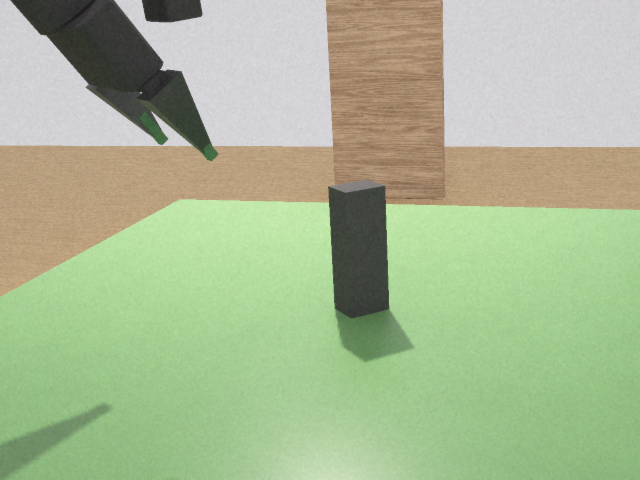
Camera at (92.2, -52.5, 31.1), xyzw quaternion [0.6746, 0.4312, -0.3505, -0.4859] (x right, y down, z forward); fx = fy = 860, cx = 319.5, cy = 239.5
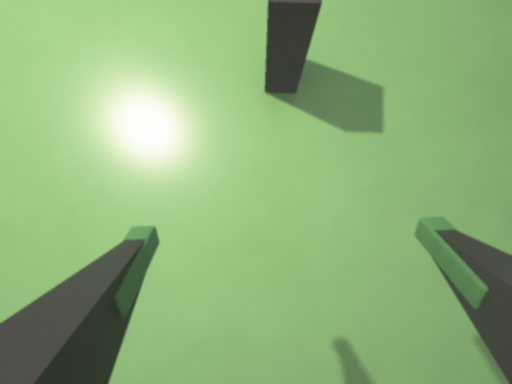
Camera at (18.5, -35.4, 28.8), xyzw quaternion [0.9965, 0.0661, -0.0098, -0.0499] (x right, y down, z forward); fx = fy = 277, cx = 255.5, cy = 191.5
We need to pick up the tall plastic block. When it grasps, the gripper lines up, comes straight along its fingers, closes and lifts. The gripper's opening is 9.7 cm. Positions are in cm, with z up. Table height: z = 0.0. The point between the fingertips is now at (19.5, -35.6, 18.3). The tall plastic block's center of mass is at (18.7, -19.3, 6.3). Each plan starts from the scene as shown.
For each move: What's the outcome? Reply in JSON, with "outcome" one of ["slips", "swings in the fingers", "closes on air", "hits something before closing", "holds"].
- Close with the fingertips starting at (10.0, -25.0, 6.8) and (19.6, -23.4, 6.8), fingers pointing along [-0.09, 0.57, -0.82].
{"outcome": "closes on air"}
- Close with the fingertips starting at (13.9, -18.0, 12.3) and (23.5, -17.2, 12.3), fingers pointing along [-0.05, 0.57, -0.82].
{"outcome": "holds"}
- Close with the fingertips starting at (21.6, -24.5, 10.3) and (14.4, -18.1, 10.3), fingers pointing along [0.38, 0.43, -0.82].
{"outcome": "slips"}
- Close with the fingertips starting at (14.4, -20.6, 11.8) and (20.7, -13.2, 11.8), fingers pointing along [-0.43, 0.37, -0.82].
{"outcome": "slips"}
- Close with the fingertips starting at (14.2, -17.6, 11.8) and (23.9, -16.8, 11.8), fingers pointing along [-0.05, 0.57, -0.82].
{"outcome": "holds"}
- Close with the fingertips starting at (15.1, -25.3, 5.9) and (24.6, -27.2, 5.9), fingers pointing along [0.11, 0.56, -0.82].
{"outcome": "closes on air"}
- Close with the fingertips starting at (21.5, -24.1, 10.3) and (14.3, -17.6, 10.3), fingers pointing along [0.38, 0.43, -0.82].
{"outcome": "slips"}
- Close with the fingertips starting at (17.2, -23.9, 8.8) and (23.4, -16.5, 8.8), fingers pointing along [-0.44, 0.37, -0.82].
{"outcome": "slips"}
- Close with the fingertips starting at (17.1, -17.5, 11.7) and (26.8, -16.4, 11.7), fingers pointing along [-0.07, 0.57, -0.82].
{"outcome": "hits something before closing"}
